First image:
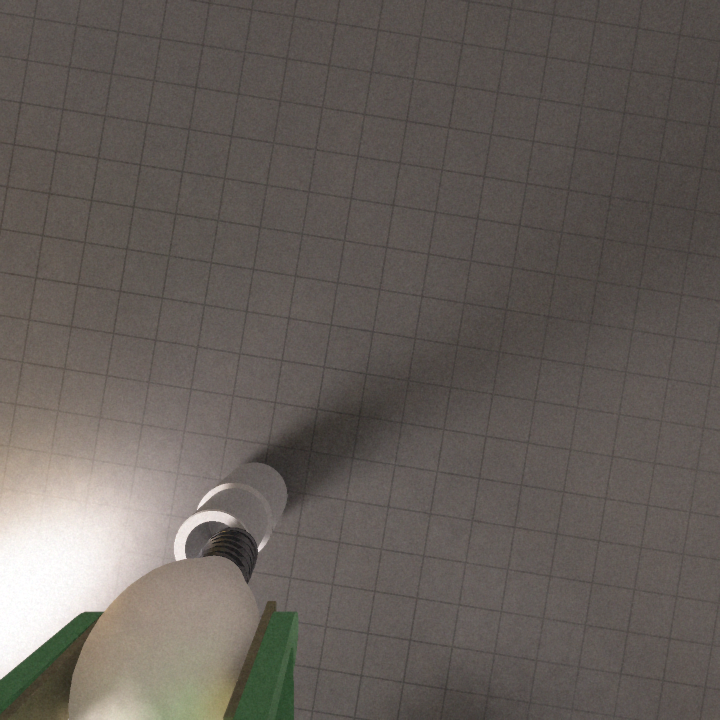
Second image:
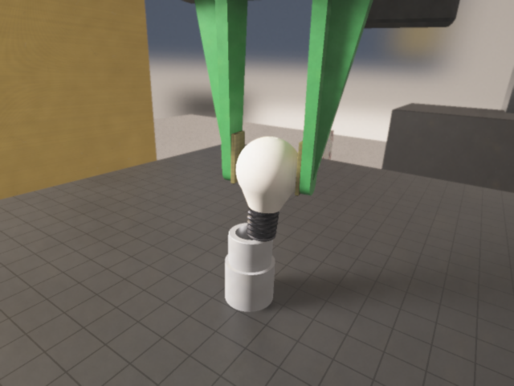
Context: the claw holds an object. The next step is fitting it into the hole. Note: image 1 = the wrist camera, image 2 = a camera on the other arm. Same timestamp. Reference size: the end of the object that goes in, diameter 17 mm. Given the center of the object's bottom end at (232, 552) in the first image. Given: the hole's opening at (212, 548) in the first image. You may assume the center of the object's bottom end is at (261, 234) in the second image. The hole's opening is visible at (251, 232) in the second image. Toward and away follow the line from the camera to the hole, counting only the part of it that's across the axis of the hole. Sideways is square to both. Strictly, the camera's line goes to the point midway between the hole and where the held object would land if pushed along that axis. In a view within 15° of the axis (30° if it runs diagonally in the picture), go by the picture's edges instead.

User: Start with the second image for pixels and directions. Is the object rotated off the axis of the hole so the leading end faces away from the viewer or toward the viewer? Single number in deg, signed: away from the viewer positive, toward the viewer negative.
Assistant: 1
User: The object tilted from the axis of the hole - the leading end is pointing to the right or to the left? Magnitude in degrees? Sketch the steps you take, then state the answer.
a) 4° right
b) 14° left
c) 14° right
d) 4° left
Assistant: Leading end at (261, 234)
50 mm back along its center line: (272, 145)
If it were straight, that would be at (264, 144)
The difference has a component of 7.5 px to the right
At about 2.02 px/mm, that's 7.5 / 2.02 = 3.7 mm
Its rear end leans asin(3.7 / 50) = 4° that way, so its leading end points to the left
So: d
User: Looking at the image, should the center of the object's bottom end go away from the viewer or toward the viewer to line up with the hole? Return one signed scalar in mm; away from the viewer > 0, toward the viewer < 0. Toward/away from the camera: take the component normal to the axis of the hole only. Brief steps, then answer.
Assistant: The second image: leading end at (261, 234), hole at (251, 232)
The first image: leading end at (232, 552), hole at (212, 548)
Let g be the gap along the axis, d the offset away from the second image's camera, and s the offset to the right in the second image
s ≈ 5.6 mm
In the second image it looks -0.9 mm out along the axis: 0.89 g + 0.47 d - 0.01 s = -0.9
In the first image it looks 5.5 mm across the axis (right is positive): -0.88 d + 0.47 s = 5.5
Solving: g = 0.8 mm, d = -3.3 mm
So: 3.3
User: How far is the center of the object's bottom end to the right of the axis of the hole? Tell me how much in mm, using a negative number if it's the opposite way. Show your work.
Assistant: Leading end at (261, 234), hole at (251, 232)
Gap along the axis ≈ 0.7 mm
Pushed straight in, it lands at (260, 235)
Its miss has a component of 10.0 px to the right
Scale that way ≈ 1.8 px/mm
Offset = 10.0 / 1.8 = 5.6 mm
So: 5.6
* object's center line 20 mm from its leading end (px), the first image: (208, 595)
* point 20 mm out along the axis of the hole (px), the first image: (178, 592)
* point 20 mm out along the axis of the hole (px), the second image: (252, 199)
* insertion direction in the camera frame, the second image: [-0.03, 0.93, 0.35]
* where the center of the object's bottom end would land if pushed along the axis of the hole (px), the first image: (232, 551)
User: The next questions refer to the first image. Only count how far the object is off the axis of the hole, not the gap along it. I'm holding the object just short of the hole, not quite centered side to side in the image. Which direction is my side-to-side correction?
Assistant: Leftward.
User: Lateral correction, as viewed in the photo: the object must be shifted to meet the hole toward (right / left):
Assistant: Left
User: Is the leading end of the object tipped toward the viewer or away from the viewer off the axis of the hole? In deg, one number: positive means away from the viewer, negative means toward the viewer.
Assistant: 3
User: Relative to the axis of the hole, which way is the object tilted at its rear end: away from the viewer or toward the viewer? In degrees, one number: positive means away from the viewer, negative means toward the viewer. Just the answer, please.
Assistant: -3
